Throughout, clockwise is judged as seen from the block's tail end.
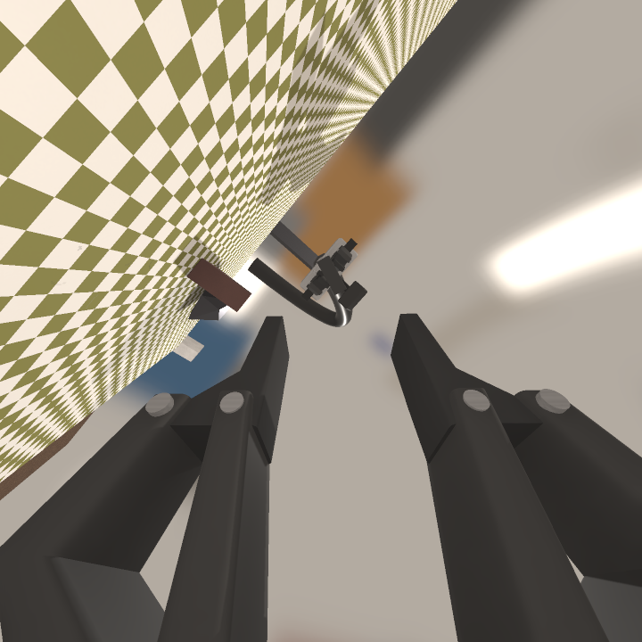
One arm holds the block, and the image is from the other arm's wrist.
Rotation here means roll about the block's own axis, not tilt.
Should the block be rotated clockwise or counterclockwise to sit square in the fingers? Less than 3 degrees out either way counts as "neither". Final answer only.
clockwise
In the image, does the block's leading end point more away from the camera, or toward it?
toward
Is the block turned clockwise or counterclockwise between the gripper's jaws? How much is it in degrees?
19.4 degrees counterclockwise
